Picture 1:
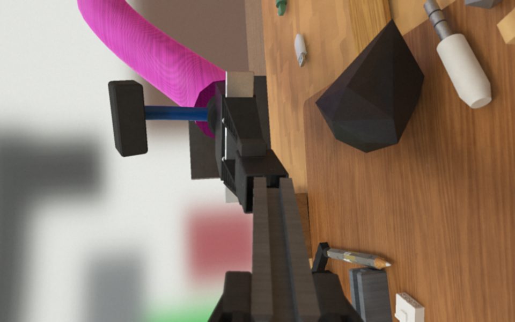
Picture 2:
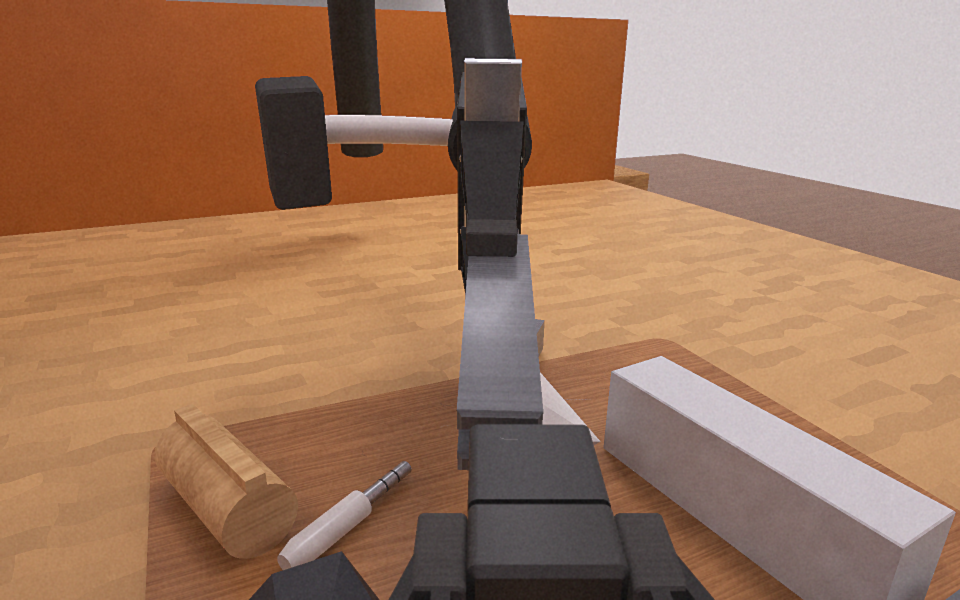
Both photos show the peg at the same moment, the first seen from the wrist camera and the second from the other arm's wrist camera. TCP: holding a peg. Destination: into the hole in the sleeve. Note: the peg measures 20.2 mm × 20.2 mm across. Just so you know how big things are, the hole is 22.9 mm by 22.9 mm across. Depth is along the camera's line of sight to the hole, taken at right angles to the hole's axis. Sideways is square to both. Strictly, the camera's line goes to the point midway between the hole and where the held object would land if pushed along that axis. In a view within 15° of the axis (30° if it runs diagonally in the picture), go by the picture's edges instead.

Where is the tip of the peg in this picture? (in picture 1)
[271, 193]
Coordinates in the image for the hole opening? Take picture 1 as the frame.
[266, 193]
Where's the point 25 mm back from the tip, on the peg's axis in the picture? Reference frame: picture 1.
[273, 218]
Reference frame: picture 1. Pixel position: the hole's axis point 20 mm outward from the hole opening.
[274, 211]
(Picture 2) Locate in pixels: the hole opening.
[528, 473]
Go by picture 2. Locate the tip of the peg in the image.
[498, 445]
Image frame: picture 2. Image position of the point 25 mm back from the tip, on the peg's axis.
[498, 378]
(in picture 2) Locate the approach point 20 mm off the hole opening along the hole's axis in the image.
[522, 423]
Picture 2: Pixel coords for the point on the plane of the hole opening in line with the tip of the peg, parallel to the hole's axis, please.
[500, 474]
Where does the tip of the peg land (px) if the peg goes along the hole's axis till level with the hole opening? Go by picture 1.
[267, 184]
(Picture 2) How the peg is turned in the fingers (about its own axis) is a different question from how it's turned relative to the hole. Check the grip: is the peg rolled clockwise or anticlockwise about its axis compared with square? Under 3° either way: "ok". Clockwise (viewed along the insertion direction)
ok
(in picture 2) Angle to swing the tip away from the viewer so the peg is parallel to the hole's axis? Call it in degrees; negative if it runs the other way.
-10.7
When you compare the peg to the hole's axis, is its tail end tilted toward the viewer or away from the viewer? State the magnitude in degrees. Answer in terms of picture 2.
10.7° toward
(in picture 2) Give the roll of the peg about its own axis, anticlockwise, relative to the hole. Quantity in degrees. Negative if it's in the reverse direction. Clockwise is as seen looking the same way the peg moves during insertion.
0.8
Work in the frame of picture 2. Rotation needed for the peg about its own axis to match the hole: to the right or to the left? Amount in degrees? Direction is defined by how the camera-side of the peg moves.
0.8° left
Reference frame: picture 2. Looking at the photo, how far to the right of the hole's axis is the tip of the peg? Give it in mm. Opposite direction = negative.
-6.2
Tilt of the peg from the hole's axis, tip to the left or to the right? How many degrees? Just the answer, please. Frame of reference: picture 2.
2.2° left
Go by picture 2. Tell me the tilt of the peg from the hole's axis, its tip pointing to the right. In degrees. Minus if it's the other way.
-2.2
